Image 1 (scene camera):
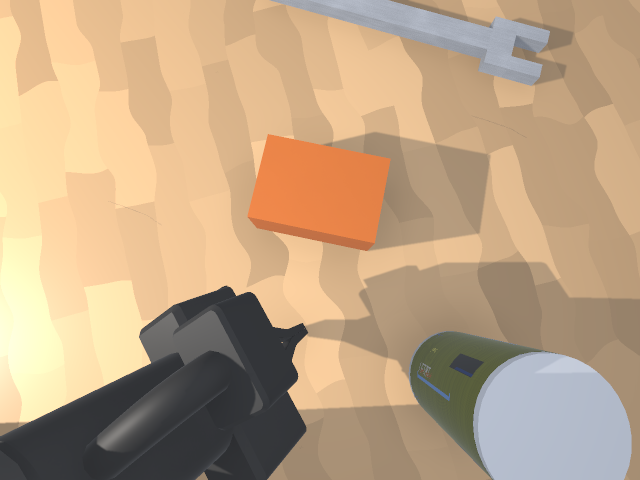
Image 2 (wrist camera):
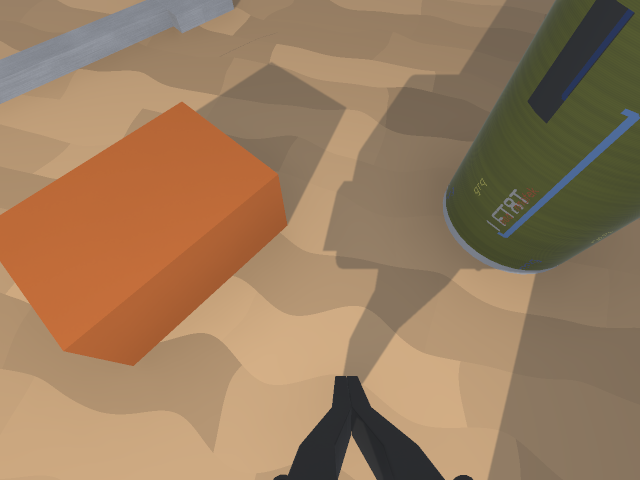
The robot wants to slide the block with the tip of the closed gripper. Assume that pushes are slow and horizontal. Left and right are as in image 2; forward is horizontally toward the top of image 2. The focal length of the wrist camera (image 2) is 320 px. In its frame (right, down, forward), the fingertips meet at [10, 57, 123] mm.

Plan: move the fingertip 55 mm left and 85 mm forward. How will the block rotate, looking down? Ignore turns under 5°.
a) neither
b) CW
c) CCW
c
